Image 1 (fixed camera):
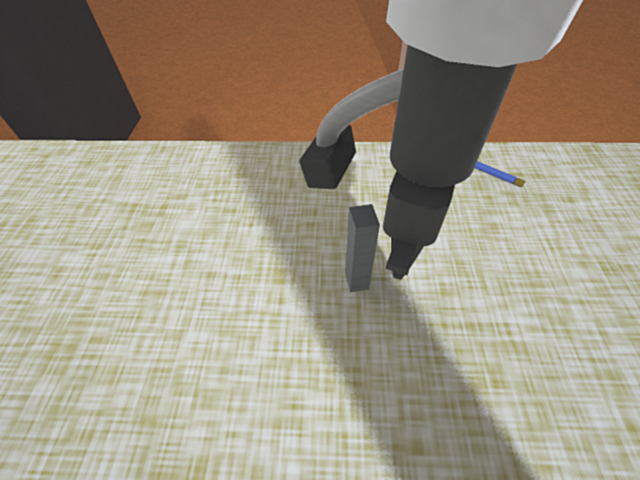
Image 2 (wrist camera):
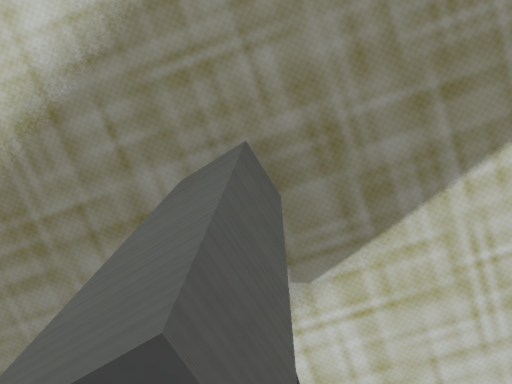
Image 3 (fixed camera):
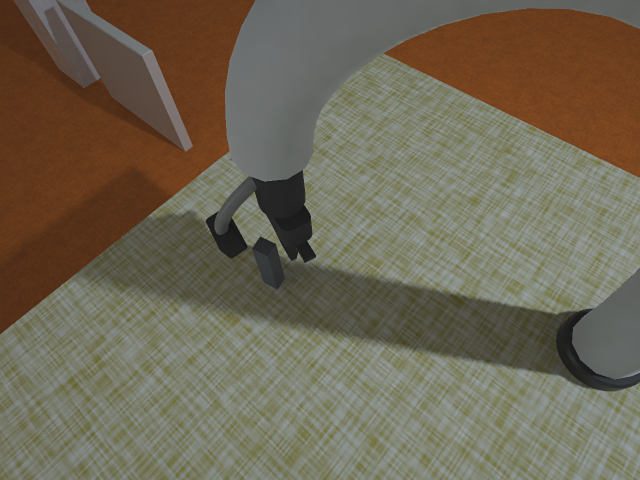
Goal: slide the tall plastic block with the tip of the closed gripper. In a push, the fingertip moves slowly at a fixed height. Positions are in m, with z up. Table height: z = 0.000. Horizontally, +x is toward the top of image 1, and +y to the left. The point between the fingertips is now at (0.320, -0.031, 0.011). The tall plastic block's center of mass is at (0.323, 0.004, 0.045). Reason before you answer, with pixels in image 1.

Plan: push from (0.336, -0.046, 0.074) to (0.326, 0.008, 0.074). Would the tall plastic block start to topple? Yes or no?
Center of mass: (360, 252)
Path: (426, 216) to (358, 226)
The push is 0.074 m up, and the edge of the base is 0.009 m past the center of mass.
Tipping takes table friction over about 0.1, and most tables have more.
Answer: Yes
